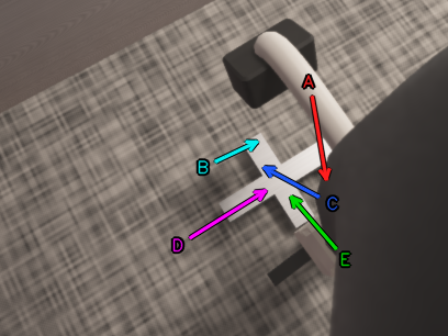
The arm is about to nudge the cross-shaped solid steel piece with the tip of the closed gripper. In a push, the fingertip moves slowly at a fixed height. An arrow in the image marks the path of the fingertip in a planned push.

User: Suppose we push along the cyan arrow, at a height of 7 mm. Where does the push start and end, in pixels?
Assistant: From (216, 161) to (256, 142)

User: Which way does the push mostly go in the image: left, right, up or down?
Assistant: right

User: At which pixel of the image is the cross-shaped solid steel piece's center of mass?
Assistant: (277, 181)

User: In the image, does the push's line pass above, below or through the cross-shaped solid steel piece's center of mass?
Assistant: Above it

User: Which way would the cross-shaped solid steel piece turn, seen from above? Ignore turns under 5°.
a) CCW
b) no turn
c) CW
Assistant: c
